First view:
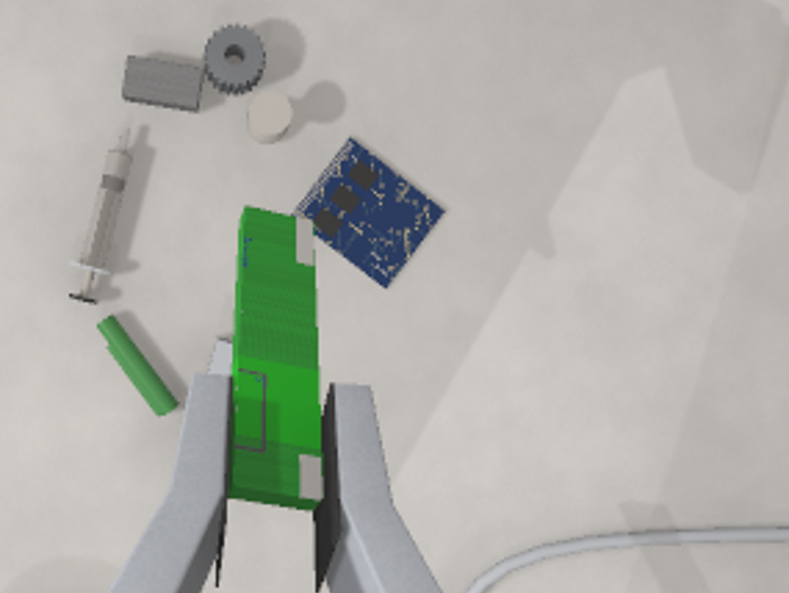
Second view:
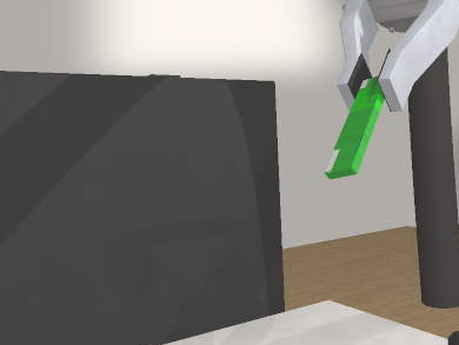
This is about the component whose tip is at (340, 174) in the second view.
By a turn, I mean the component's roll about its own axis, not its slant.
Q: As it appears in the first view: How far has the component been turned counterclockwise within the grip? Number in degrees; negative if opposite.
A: -11
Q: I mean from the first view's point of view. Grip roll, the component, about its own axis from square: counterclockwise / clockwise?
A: clockwise
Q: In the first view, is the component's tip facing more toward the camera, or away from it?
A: away
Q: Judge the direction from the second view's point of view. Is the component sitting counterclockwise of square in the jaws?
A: yes
